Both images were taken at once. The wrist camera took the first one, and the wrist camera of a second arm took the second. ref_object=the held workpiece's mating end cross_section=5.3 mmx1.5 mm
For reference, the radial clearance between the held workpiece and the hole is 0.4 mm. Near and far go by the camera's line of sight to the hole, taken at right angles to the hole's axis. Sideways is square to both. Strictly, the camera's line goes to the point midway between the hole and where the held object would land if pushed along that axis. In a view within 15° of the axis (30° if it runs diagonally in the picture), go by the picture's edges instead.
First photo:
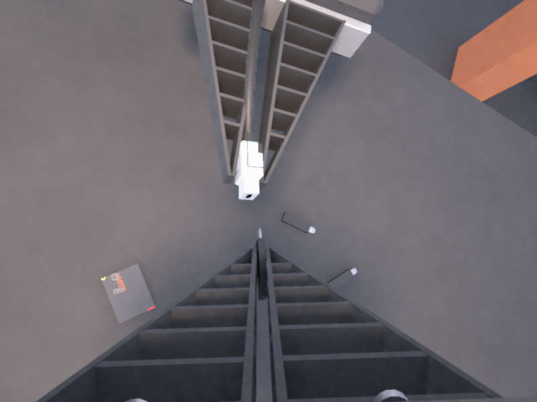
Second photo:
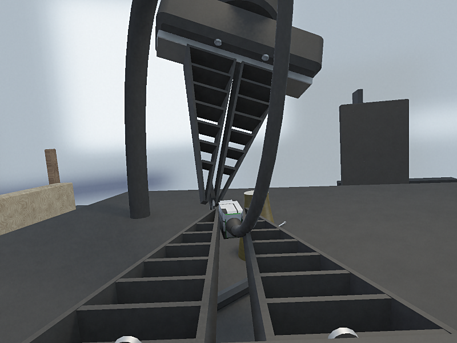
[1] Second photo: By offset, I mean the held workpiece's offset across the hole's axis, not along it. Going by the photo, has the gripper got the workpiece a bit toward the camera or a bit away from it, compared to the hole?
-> A bit away from the camera, 1.4 mm.
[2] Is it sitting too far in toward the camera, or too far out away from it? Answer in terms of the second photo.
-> Too far out away from it
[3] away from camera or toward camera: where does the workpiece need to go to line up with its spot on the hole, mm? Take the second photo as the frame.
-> toward camera, 1.4 mm
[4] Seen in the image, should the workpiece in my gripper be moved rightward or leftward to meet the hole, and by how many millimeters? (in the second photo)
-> Rightward, 6.1 mm
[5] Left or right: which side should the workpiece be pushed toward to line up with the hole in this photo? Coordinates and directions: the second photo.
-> right
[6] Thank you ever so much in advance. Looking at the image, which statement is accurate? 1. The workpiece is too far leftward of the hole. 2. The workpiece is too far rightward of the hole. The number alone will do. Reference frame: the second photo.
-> 1
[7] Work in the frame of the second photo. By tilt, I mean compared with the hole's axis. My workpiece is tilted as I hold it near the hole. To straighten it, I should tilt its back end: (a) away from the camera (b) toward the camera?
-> a
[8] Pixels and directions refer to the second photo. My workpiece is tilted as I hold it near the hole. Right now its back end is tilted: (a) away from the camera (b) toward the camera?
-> b
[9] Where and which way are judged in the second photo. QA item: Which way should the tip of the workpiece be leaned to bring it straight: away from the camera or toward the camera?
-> The tip should be leaned 10° toward the camera.
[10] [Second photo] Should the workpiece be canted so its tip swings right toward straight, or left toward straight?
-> Right
